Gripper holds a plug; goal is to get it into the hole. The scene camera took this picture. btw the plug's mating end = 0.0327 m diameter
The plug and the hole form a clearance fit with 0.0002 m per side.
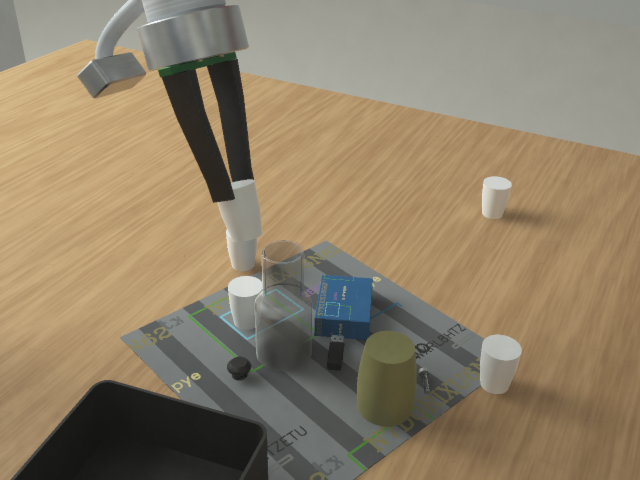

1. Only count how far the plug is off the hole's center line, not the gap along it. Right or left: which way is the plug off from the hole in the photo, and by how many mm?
Left, 30.0 mm

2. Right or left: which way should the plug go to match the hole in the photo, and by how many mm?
Right, 30.0 mm

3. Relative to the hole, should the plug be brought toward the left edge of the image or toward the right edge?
It should be brought toward the right edge.

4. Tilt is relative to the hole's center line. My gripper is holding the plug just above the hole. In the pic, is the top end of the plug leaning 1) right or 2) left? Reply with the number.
2

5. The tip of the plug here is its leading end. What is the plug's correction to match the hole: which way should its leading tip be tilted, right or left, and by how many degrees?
Left, 12 degrees

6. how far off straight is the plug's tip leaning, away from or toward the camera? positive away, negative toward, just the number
-18°

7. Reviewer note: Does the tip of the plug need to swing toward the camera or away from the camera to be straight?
The tip needs to swing 18° away from the camera.

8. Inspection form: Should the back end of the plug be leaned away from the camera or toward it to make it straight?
The back end should be leaned 18° toward the camera.

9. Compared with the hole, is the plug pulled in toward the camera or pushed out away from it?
Pulled in

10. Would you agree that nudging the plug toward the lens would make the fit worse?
Yes

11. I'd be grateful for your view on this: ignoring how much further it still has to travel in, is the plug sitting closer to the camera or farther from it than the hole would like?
closer
